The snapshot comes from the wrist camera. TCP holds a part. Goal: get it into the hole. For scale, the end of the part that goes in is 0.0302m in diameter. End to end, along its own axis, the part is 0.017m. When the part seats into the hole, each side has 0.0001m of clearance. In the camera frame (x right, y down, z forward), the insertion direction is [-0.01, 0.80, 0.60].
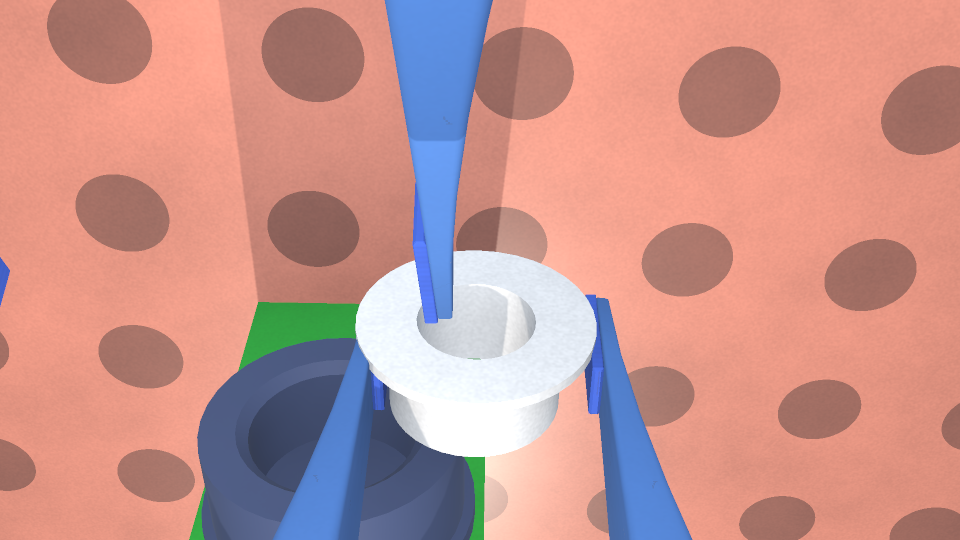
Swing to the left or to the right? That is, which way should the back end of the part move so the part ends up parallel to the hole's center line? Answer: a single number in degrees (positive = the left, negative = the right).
1
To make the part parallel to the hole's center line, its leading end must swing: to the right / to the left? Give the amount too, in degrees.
1 degree right
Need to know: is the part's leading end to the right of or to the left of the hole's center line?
Right
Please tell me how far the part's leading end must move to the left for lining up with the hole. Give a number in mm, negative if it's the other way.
25.6
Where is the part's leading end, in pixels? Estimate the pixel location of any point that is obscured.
[474, 395]
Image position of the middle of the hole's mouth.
[332, 422]
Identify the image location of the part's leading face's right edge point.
[557, 391]
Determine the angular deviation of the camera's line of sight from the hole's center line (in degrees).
46
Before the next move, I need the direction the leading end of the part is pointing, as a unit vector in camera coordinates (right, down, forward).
[-0.02, 0.80, 0.60]
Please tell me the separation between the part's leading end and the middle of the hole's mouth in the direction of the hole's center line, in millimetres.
5.2
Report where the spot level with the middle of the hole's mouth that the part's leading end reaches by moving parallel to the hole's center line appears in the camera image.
[474, 416]
